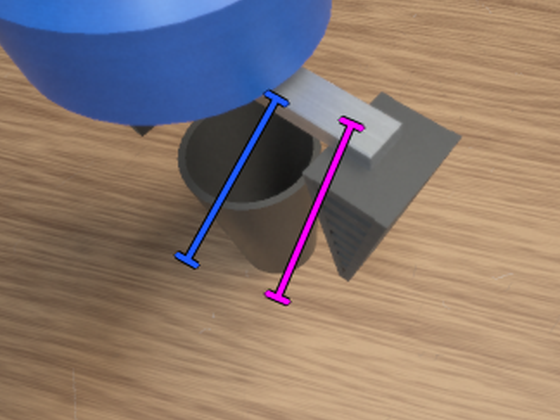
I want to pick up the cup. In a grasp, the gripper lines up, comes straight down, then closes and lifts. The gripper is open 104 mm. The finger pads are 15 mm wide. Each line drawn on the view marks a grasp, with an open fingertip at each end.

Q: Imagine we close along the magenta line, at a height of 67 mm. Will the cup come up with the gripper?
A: No
